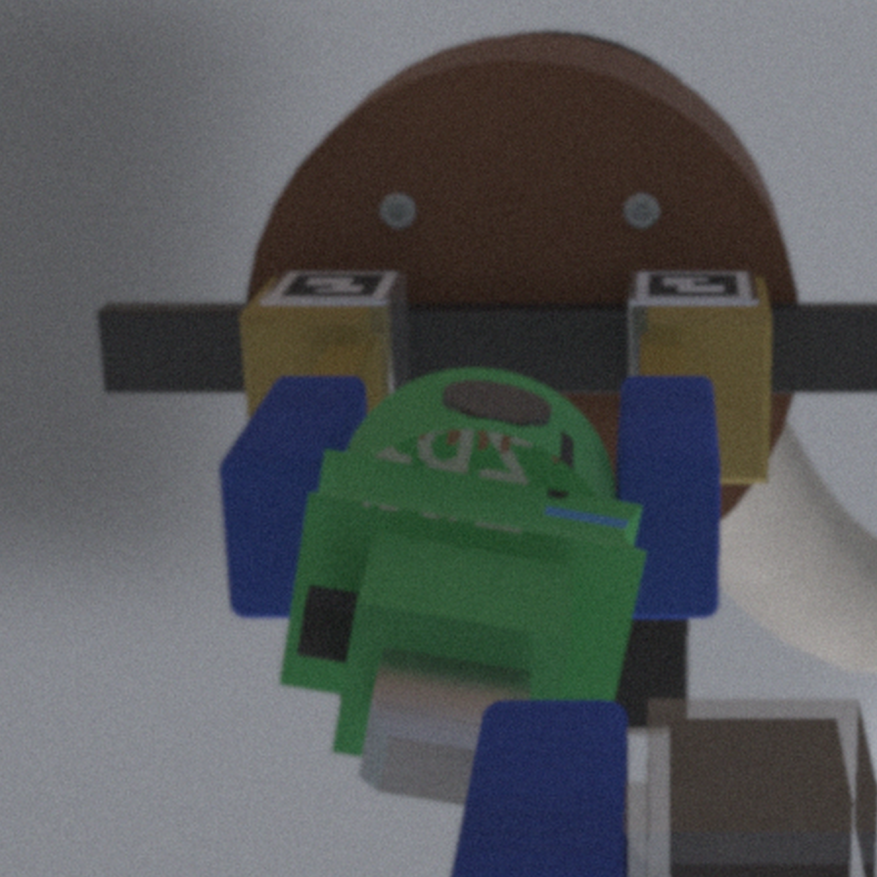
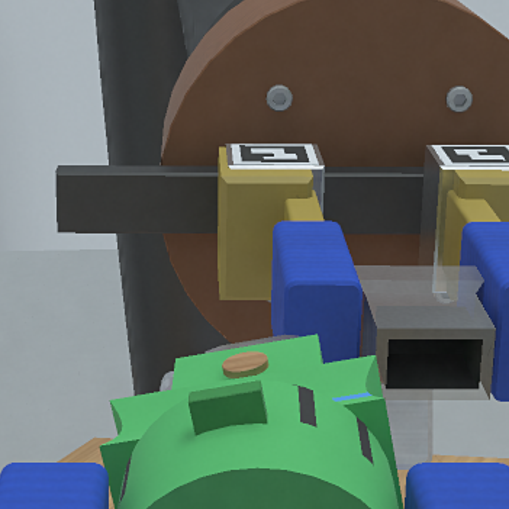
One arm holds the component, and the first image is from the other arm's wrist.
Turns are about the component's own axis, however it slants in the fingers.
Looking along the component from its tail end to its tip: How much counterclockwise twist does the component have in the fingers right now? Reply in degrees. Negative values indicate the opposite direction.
12
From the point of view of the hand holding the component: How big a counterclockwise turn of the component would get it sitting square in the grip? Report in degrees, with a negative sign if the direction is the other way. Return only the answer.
-12
